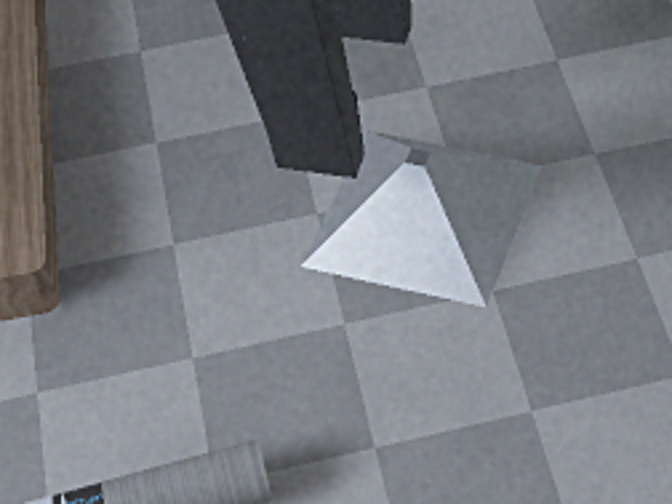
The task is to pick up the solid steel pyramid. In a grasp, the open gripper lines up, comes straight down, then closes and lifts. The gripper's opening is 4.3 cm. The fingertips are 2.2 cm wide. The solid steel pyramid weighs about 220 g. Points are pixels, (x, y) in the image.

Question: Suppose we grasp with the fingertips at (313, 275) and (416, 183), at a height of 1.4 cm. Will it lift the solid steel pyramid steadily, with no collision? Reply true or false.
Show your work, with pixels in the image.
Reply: Way in: a finger hits the solid steel pyramid at (409, 153).
Answer: false
